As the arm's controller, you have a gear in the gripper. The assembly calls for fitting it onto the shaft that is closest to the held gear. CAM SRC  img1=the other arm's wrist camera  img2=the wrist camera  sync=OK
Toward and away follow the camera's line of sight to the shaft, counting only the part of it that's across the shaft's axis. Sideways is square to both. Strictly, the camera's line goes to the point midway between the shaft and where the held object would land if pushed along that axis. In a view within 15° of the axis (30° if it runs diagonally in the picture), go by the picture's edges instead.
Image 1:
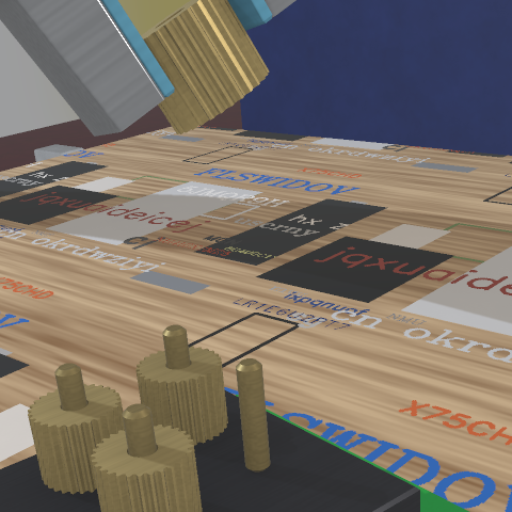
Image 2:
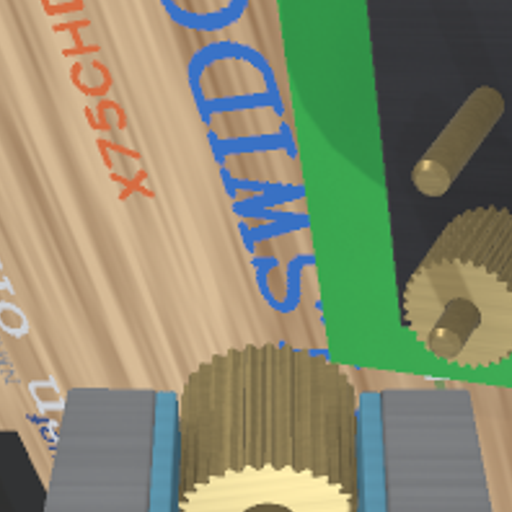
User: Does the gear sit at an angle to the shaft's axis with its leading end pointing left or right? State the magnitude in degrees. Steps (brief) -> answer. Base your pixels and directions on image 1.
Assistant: Leading end at [222, 102]
10 mm back along its center line: [190, 50]
If it were straight, that would be at [216, 41]
The difference has a component of 27.1 px left
At about 5.82 px/mm, that's 27.1 / 5.82 = 4.7 mm
Its back end leans asin(4.7 / 10) = 28° that way, so its leading end points right
Answer: Right, 28 degrees
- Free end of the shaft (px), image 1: [248, 362]
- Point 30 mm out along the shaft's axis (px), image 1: [235, 216]
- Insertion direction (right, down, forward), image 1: [0.07, 0.88, 0.47]
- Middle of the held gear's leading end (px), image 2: [268, 400]
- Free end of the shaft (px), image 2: [428, 181]
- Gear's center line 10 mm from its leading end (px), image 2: [268, 472]
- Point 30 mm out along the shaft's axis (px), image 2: [340, 297]
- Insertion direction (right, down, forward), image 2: [0.43, -0.63, 0.64]
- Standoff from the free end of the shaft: 50.3 mm
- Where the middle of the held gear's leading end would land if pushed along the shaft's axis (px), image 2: [427, 188]
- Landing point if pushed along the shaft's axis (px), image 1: [246, 360]
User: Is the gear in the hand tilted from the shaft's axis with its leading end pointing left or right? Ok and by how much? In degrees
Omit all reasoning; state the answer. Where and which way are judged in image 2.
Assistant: Left, 28 degrees
